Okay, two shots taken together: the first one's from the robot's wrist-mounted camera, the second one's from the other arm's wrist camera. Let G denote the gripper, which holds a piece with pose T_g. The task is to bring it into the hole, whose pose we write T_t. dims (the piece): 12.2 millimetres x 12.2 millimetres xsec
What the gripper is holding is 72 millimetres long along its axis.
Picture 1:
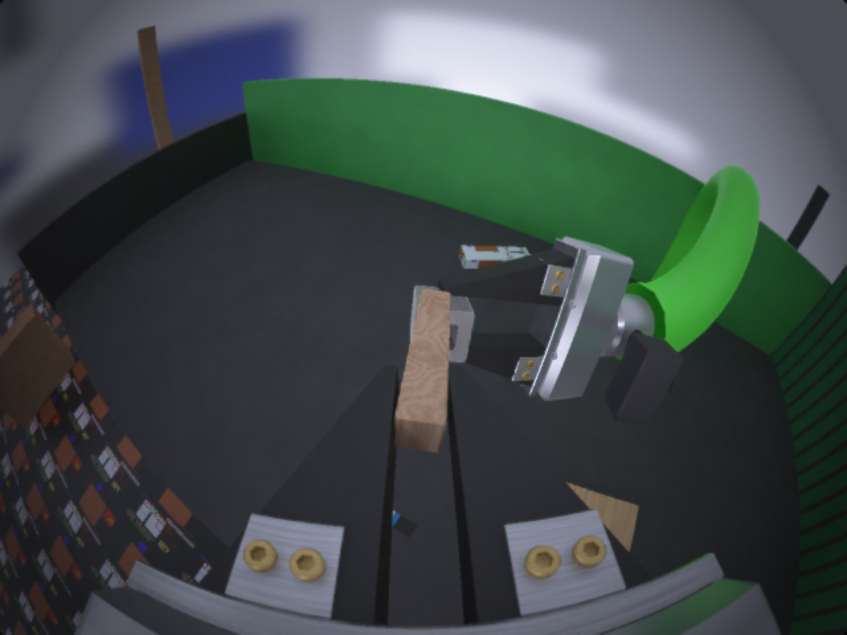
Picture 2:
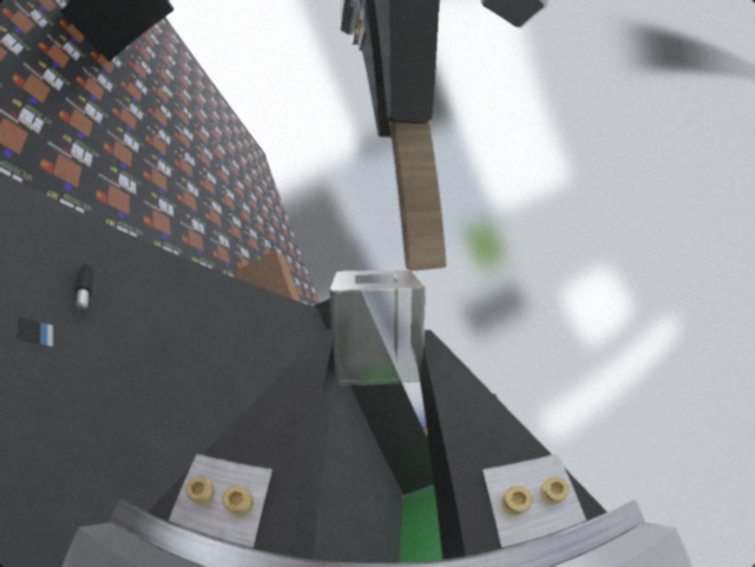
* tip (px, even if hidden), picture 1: (434, 302)
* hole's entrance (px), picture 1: (442, 337)
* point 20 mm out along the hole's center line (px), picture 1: (447, 361)
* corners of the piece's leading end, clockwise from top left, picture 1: (423, 289), (449, 293), (445, 315), (420, 312)
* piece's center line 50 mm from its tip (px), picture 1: (425, 378)
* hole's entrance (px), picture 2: (375, 278)
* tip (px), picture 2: (425, 268)
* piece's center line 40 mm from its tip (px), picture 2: (412, 152)
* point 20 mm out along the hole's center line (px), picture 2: (374, 213)
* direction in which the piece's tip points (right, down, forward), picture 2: [0.10, 0.99, 0.12]
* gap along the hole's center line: 2 mm
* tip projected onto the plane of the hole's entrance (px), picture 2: (425, 273)
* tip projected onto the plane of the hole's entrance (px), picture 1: (434, 301)
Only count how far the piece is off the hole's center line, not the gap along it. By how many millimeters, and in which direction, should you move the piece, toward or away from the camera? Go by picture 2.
8 mm toward the camera
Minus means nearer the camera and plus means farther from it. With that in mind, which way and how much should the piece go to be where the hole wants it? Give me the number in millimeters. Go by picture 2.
-8 mm
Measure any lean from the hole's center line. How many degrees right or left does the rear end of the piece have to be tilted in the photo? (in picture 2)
6° right.
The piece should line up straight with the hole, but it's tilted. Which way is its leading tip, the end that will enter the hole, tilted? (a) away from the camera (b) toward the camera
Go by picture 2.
b
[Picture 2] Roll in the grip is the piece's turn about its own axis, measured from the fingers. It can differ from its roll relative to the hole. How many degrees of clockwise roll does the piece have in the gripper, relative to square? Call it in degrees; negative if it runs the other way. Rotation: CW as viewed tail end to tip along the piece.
7
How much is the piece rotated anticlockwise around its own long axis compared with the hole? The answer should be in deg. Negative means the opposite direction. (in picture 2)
-1
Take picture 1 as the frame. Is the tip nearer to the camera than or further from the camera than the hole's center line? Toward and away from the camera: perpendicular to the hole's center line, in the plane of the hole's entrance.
nearer
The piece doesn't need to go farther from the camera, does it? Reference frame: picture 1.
Yes, it does.
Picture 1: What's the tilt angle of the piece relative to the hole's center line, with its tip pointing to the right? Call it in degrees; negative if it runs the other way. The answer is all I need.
8
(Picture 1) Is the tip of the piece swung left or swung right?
It's swung right.
